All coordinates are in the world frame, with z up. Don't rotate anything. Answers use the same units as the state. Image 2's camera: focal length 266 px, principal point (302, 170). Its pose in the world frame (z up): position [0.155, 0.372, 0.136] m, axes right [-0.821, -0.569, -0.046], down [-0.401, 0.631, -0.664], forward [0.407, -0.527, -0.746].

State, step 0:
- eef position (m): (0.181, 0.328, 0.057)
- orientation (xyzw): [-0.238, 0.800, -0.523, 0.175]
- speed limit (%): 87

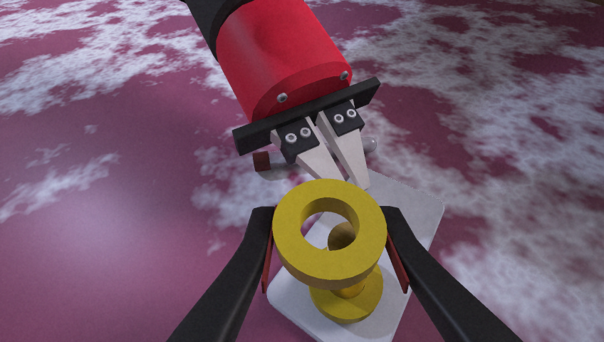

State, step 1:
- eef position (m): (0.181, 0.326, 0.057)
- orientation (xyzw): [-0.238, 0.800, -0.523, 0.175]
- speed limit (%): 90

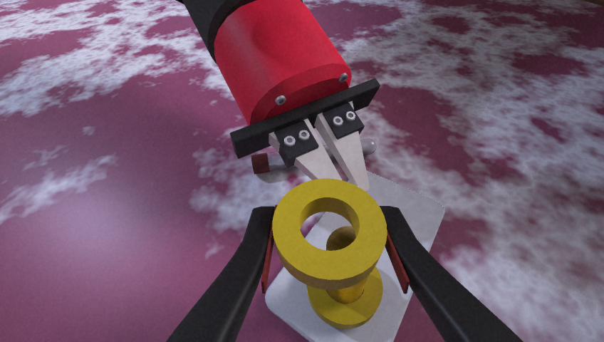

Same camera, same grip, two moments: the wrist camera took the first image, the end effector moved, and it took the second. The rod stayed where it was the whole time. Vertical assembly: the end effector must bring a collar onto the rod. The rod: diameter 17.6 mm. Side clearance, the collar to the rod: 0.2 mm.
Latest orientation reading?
[-0.238, 0.800, -0.523, 0.175]
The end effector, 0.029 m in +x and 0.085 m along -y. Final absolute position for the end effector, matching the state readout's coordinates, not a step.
(0.210, 0.241, 0.057)
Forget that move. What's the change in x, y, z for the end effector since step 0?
(0.000, -0.002, 0.000)
